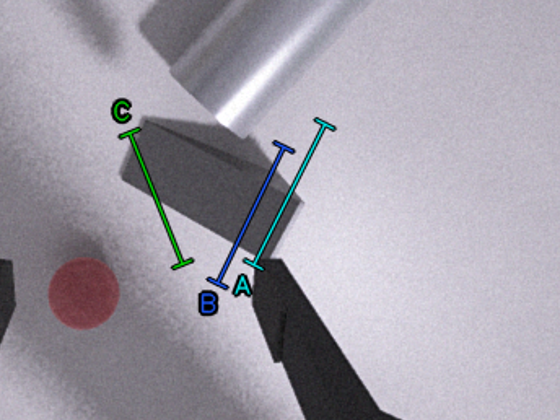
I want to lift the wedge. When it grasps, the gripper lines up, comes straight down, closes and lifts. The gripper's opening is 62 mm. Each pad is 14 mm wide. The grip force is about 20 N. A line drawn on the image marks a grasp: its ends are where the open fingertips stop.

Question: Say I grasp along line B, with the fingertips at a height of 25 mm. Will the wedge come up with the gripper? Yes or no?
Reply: Yes
